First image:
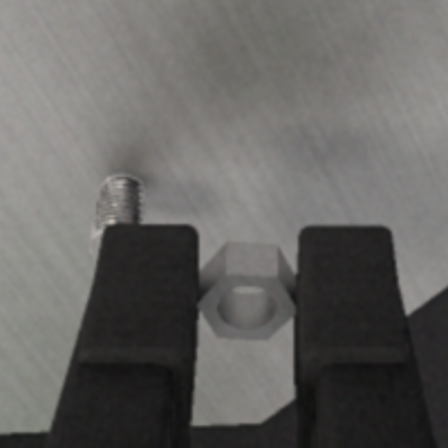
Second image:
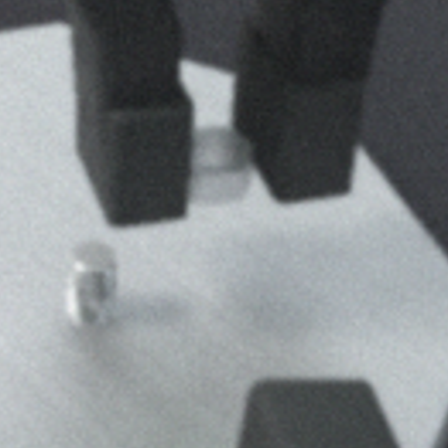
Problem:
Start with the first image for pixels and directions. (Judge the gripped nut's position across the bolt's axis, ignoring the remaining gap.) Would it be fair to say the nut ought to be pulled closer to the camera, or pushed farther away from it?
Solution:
pushed
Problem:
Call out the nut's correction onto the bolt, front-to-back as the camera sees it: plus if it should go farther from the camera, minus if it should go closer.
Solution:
+4.2 mm
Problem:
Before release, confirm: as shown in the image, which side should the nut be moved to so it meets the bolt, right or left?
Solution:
Left
